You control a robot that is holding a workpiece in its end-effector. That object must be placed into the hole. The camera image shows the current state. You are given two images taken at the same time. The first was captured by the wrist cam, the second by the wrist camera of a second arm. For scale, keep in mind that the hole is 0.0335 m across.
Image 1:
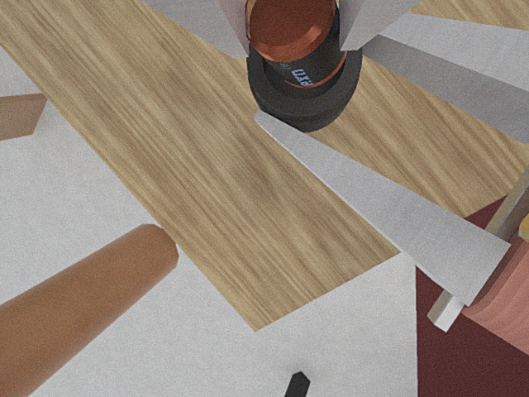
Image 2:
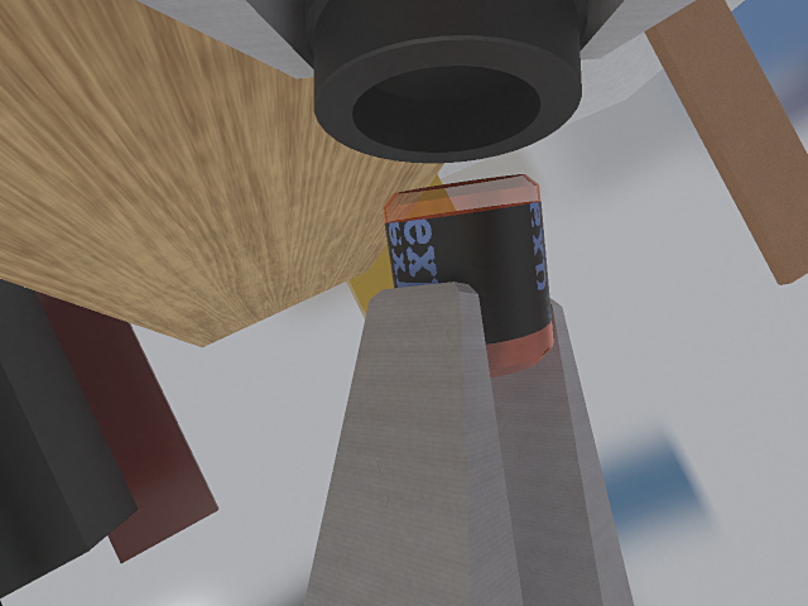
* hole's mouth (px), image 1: [303, 57]
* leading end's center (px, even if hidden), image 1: [311, 53]
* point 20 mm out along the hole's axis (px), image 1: [304, 35]
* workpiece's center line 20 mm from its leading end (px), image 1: [294, 25]
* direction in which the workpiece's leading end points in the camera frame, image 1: [0.38, 0.02, 0.92]
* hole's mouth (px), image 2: [445, 117]
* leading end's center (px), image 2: [457, 184]
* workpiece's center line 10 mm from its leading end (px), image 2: [464, 242]
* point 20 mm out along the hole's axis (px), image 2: [447, 225]
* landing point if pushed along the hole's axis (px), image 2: [455, 105]
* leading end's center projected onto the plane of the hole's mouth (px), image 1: [309, 66]
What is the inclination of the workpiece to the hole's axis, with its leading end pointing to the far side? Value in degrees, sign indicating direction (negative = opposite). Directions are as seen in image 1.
-2.2
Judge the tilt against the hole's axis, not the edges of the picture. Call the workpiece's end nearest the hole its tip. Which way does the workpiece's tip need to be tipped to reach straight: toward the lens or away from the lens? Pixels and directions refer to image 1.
Away from the lens, by 2.2°.
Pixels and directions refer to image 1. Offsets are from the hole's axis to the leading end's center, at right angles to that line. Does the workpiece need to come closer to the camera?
No.
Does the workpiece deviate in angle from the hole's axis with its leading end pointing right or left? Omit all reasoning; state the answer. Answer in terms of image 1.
right
